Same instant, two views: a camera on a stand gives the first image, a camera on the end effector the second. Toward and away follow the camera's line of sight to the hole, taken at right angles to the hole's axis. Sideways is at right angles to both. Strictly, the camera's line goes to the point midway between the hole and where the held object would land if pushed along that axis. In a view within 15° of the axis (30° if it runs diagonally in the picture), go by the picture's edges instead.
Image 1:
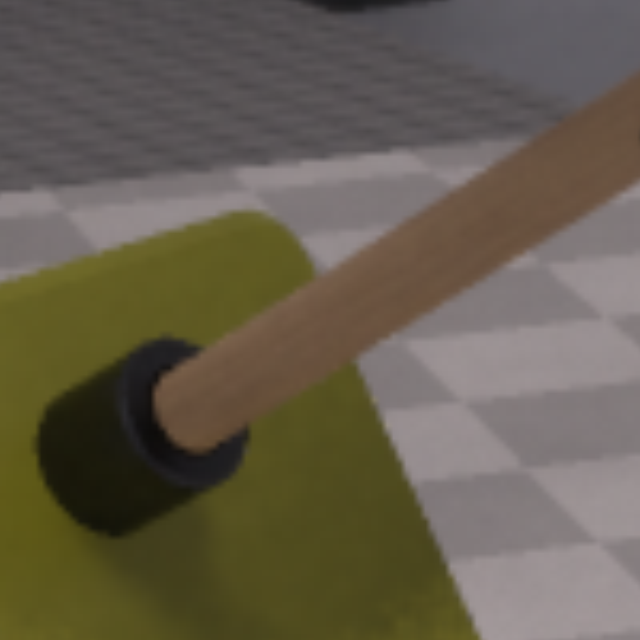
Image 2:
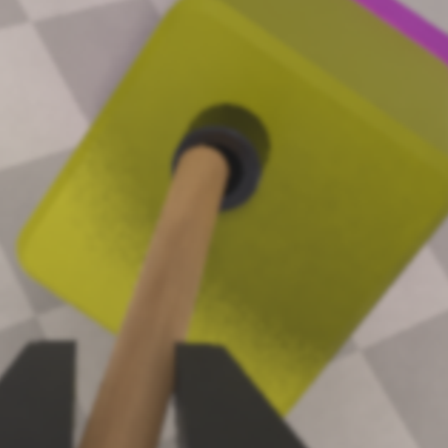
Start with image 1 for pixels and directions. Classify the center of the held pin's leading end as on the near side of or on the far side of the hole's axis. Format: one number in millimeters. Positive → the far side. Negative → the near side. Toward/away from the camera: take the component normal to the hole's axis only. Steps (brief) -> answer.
Image 1: tip at [186, 412], hole at [187, 410]
Image 2: tip at [202, 169], hole at [215, 170]
Let g be the gap along the axis, d the offset away from image 1's camera, and s the offset downward in image 1
s ≈ 0.1 mm
In image 1 it looks -0.1 mm out along the axis: 0.67 g + 0.75 d = -0.1
In image 2 it looks -1.4 mm across the axis (right is positive): 1.0 d - 0.03 s = -1.4
Solving: g = 1.4 mm, d = -1.4 mm
So: -1.4
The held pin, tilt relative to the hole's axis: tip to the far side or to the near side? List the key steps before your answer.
Tip at [186, 412]
30 mm back along its center line: [477, 228]
If it were straight, that would be at [467, 246]
The difference has a component of 18.9 px to the far side
At about 11.29 px/mm, that's 18.9 / 11.29 = 1.7 mm
Its rear end leans asin(1.7 / 30) = 3° that way, so its tip points to the near side
So: near side
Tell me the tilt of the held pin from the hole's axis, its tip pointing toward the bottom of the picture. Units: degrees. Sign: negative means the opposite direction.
1
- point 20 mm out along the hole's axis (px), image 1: [368, 303]
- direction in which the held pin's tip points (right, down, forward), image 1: [-0.62, 0.46, 0.64]
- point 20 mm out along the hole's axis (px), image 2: [186, 232]
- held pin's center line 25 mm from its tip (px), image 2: [177, 251]
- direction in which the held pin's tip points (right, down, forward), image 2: [0.15, -0.30, 0.94]
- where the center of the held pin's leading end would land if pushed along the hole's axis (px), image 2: [204, 166]
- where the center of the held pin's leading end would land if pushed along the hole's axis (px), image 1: [174, 419]
